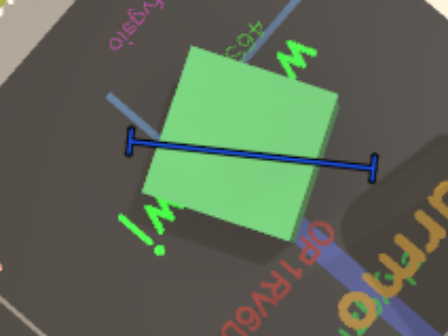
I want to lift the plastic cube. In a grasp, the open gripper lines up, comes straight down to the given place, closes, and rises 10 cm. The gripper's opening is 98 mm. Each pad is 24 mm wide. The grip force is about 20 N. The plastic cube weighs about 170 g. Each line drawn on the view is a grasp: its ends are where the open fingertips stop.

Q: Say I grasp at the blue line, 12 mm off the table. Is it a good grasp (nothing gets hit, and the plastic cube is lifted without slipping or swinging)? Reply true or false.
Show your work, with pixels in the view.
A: Open fingertips: (130, 141) and (373, 168)
Way in: clear.
The fingers overlap it by 45 mm from their tips.
Width at the pads: 62 mm
Once gripped, the pads press on it about 10° from head-on.
Weight: about 170 g
Center of mass: (245, 148), 1 mm horizontally from the middle of where it's gripped
The pads can hold that.
Answer: true
